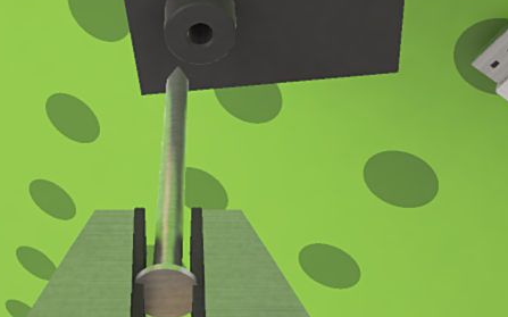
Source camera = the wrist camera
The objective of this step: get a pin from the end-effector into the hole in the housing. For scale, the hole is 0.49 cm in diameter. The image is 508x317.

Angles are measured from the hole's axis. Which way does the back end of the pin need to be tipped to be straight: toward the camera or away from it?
The back end needs to be tipped away from the camera.

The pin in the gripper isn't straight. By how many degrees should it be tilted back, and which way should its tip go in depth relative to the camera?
8°, tip toward the camera

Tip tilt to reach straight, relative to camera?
8° toward the camera.

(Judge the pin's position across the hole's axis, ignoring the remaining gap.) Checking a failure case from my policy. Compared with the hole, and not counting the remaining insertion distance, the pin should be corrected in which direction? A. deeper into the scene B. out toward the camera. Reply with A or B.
B

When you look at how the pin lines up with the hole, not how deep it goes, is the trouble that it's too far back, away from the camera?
Yes

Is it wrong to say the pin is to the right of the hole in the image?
Yes
